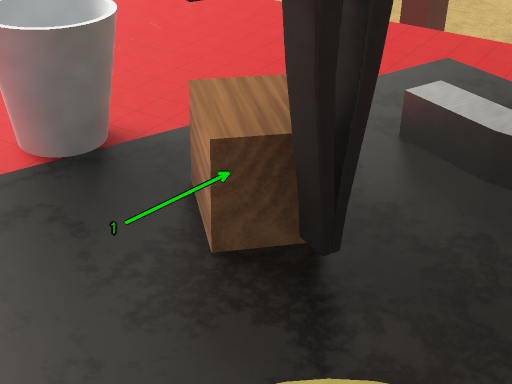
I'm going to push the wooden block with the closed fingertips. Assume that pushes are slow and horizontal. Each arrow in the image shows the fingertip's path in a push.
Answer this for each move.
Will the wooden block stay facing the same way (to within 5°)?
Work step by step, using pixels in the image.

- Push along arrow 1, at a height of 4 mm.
Center of mass: (254, 158)
Path: (126, 222) to (228, 173)
Looking along the push, its line passes 29 mm left of the center of mass.
Pushing on the left turns it clockwise.
Answer: No
